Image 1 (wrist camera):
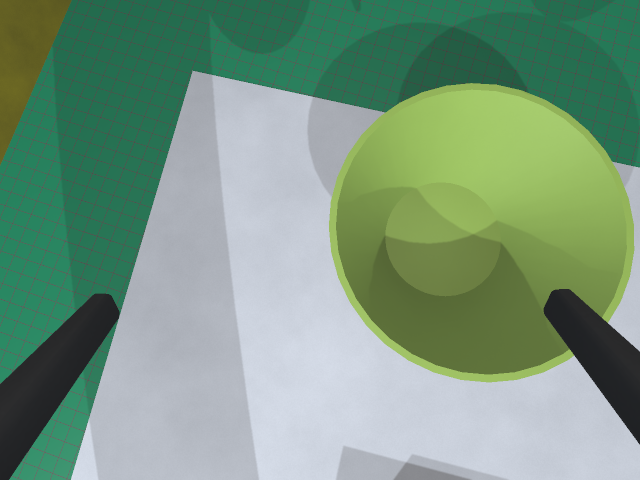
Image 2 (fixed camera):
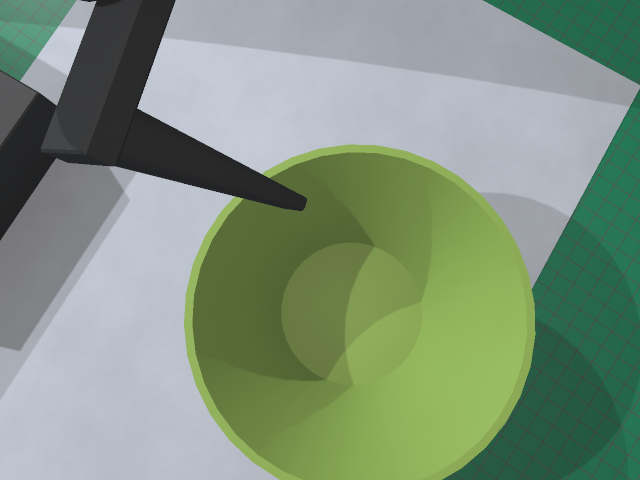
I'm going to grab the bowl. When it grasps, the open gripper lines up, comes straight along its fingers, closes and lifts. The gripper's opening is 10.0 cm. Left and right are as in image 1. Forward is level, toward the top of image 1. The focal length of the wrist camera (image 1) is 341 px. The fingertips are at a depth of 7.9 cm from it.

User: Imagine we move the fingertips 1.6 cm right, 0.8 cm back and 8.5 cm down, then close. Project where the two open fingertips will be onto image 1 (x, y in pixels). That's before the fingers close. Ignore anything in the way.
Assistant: (257, 308) and (469, 306)

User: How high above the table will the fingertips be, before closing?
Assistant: 5.8 cm

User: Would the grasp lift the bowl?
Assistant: No

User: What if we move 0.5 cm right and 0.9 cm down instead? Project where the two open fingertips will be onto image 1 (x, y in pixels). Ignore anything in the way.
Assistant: (155, 301) and (545, 298)

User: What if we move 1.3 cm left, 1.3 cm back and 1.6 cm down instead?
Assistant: (102, 348) and (466, 346)

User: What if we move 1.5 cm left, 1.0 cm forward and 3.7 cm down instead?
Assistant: (142, 266) and (431, 262)

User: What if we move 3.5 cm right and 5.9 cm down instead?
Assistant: (291, 293) and (542, 291)

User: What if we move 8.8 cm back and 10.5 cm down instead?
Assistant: (231, 462) and (427, 463)

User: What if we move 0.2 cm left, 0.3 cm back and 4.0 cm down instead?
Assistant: (181, 303) and (469, 301)

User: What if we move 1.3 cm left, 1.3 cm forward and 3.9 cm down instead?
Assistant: (149, 258) and (433, 255)
